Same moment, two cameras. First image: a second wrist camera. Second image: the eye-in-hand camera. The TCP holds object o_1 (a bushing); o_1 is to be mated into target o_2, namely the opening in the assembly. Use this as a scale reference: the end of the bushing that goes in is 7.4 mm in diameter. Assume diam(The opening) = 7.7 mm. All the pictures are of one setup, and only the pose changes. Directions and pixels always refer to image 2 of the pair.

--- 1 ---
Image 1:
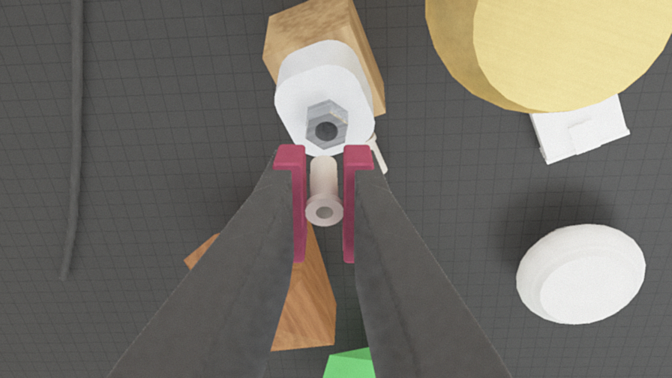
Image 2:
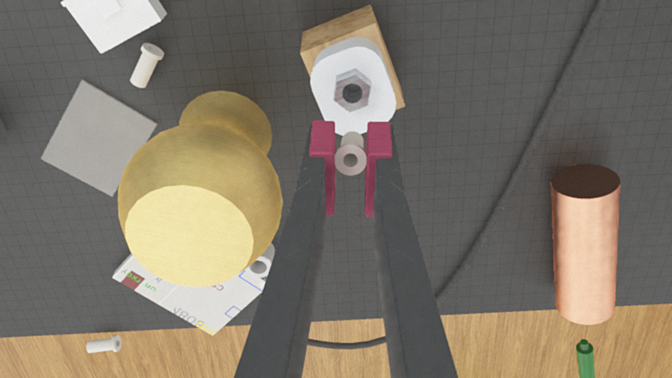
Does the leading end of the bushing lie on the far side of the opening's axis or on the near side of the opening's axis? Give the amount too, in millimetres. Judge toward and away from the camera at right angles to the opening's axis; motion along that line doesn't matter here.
far side, 8 mm

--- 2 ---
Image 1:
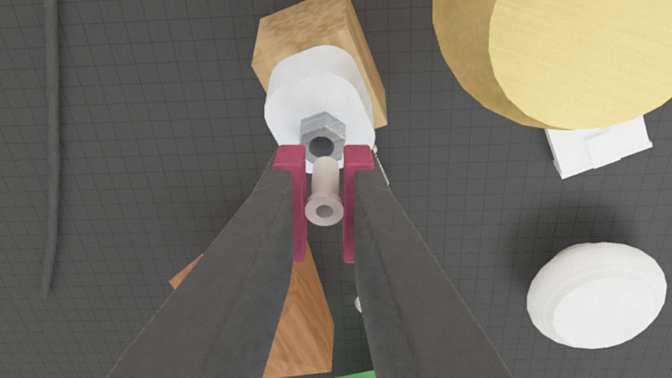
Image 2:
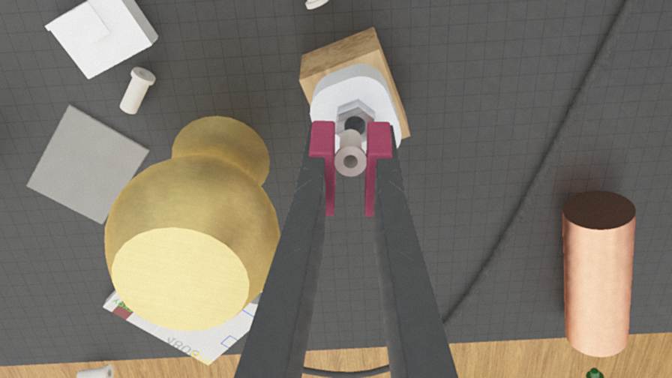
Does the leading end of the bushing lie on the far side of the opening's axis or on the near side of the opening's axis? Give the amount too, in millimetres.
far side, 1 mm

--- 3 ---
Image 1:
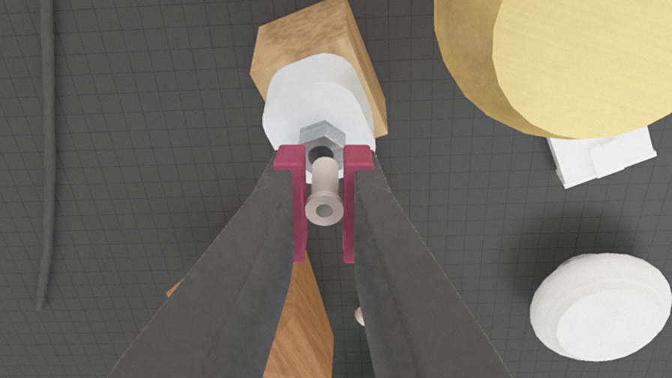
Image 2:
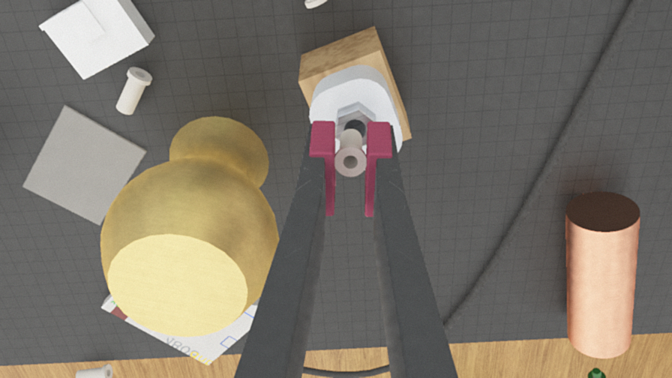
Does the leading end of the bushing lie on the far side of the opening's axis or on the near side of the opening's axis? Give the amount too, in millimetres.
far side, 1 mm
